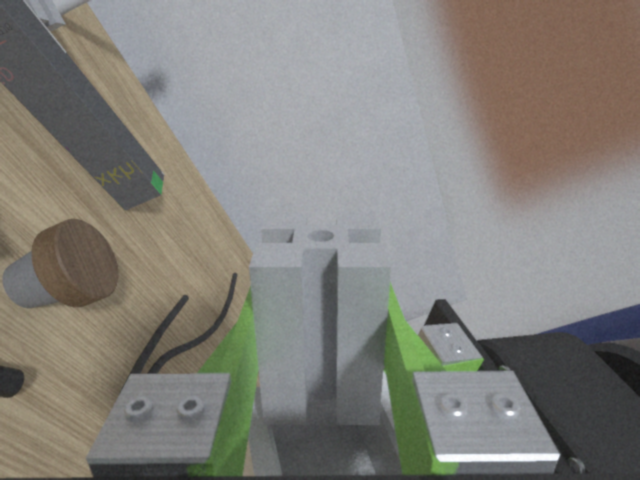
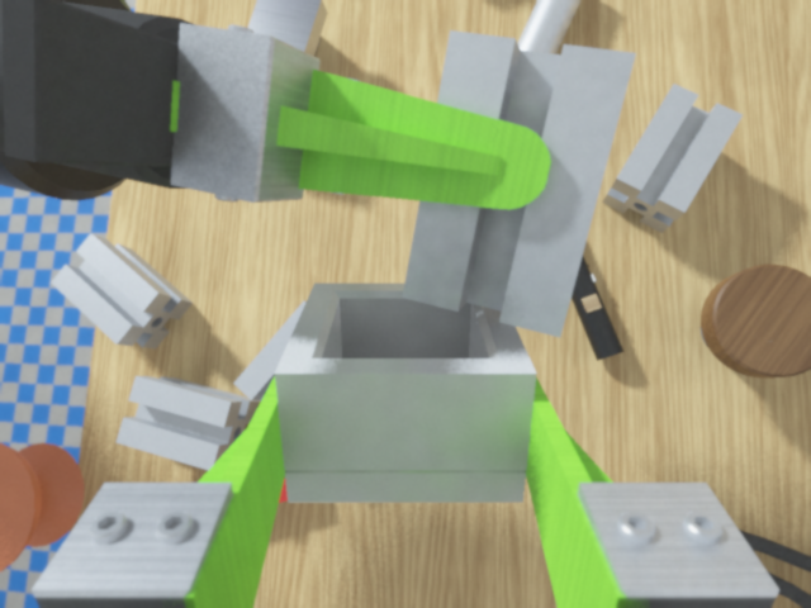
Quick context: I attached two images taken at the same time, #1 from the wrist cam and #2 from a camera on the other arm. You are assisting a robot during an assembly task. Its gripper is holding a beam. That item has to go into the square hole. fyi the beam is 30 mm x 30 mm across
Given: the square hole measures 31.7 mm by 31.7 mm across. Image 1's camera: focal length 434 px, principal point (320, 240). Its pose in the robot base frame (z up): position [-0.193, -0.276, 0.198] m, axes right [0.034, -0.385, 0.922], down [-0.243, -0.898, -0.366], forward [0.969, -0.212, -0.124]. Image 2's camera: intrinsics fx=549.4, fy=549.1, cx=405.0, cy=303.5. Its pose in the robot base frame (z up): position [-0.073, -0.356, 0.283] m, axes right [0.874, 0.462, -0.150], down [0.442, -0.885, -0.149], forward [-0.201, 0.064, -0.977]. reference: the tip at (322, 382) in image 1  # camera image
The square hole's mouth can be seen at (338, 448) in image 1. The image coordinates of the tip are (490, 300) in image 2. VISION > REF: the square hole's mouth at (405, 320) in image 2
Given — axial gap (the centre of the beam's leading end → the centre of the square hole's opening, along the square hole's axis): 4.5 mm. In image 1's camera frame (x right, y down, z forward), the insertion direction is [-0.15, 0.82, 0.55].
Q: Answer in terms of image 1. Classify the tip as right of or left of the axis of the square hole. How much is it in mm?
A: left, 9.4 mm

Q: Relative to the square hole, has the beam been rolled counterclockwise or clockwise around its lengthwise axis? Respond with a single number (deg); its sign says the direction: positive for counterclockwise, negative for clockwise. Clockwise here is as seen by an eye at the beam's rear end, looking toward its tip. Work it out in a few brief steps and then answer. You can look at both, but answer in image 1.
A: Across its tip, its midline runs from (270, 381) to (373, 382)
Matched to the square hole, that would run from (271, 394) to (369, 370)
So it's rolled about 18° clockwise
So: -18

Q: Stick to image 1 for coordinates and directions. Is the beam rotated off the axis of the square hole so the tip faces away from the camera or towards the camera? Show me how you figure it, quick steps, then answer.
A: Tip at (322, 382)
30 mm back along its center line: (321, 295)
If it were straight, that would be at (340, 306)
The difference has a component of 6.8 px away from the camera
At about 2.6 px/mm, that's 6.8 / 2.6 = 2.6 mm
Its rear end leans asin(2.6 / 30) = 5° that way, so its tip points towards the camera
So: towards

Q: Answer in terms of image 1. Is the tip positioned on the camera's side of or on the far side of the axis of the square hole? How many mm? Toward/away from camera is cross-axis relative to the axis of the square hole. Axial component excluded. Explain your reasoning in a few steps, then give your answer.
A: Image 1: tip at (322, 382), square hole at (338, 448)
Image 2: tip at (490, 300), square hole at (405, 320)
Let g be the gap along the axis, d the offset away from image 1's camera, and s the offset to the right in image 1
s ≈ -9.4 mm
In image 1 it looks 14.7 mm out along the axis: 0.53 g + 0.85 d + 0.06 s = 14.7
In image 2 it looks 4.1 mm out along the axis: 0.91 g - 0.21 d - 0.35 s = 4.1
Solving: g = 4.4 mm, d = 15.2 mm
So: far side, 15.2 mm

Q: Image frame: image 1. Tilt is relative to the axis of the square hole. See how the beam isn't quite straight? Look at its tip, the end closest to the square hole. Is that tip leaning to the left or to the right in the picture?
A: Right

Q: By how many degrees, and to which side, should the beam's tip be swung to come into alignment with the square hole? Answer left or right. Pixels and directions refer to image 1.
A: 11 degrees, left
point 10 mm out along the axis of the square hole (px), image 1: (345, 426)
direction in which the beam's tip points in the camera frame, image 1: [0.01, 0.90, 0.45]
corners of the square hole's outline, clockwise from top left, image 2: (339, 293), (471, 293), (490, 354), (320, 354)
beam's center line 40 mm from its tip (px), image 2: (536, 101)
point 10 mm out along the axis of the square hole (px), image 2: (405, 275)
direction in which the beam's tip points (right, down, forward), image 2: [-0.17, 0.95, 0.27]
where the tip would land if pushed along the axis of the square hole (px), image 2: (489, 320)
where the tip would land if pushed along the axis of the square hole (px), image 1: (319, 391)

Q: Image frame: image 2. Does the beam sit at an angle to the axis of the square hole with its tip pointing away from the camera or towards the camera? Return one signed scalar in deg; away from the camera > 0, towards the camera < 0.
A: -8
